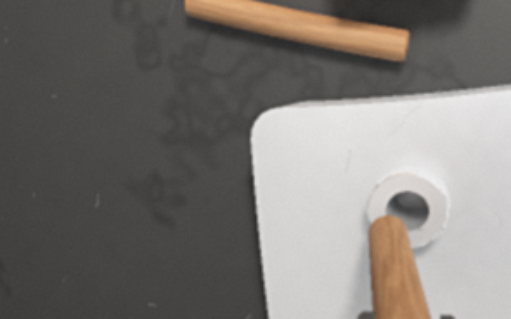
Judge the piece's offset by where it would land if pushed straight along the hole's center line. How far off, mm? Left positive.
3 mm

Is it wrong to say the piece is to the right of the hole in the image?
Yes

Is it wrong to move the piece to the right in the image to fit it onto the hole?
No

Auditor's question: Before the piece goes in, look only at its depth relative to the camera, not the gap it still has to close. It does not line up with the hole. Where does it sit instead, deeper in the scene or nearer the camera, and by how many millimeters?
Deeper in the scene, 7 mm

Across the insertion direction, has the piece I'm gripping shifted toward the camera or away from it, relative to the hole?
It has shifted away from the camera.

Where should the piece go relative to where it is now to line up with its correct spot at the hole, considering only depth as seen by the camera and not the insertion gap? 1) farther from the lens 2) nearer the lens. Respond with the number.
2

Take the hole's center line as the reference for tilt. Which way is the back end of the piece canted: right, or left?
It's canted right.

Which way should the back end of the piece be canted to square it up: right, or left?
It should be canted left.
